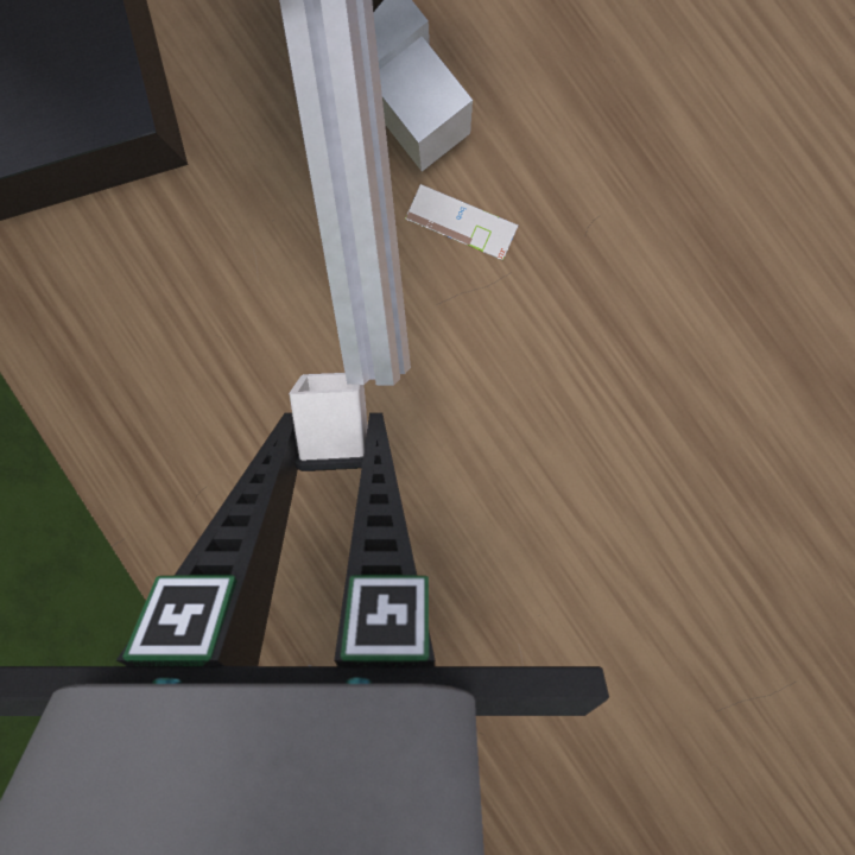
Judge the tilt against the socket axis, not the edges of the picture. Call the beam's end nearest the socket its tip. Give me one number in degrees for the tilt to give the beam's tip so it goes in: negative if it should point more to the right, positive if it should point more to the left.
+4°

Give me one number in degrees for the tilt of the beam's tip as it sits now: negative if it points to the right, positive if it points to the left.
-4°

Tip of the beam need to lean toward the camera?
Yes

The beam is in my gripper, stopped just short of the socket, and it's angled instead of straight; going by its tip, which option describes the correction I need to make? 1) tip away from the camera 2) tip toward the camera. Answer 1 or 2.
2

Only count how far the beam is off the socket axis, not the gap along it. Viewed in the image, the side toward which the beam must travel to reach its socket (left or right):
Left

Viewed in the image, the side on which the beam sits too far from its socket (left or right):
Right

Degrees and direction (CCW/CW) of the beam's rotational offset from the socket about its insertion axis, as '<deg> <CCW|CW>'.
21 CW
